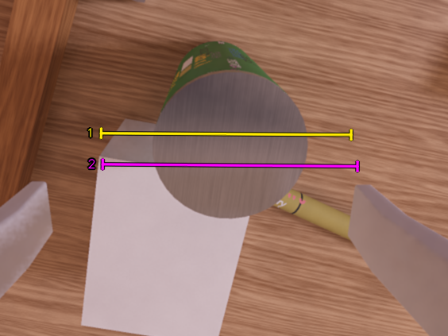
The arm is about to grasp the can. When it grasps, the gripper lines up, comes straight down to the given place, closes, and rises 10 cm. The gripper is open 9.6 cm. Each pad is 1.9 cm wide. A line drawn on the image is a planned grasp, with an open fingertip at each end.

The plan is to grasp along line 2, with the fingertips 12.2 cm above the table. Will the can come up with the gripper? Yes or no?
Yes
